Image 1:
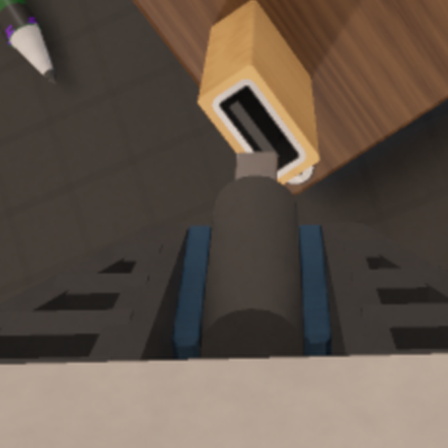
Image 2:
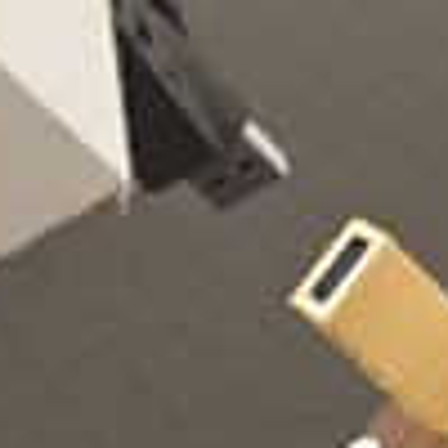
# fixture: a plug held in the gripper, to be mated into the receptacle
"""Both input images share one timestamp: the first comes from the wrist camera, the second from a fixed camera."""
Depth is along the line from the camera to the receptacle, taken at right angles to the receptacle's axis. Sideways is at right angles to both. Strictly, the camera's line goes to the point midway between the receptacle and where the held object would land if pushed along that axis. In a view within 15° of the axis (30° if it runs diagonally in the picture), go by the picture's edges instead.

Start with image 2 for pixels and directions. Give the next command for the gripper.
Turn the plug 34° counterclockwise, as seen from its tail end. Then slide it straight in.
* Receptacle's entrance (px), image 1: x=259, y=130
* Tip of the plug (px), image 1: x=258, y=199
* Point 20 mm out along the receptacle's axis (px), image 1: x=258, y=188
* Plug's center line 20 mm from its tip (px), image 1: x=256, y=280
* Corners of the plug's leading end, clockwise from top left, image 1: x=236, y=151, x=276, y=151, x=278, y=246, x=240, y=246
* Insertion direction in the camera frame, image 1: [-0.10, -0.46, 0.88]
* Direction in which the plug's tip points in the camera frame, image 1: [-0.10, -0.46, 0.88]
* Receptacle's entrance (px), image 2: x=339, y=269
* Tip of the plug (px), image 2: x=252, y=184
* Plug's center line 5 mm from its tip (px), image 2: x=232, y=165
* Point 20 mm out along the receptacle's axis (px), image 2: x=265, y=197
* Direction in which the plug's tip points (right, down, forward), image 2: [0.48, 0.46, 0.74]
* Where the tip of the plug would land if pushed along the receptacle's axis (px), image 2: x=339, y=269
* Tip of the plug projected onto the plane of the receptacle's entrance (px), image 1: x=259, y=130
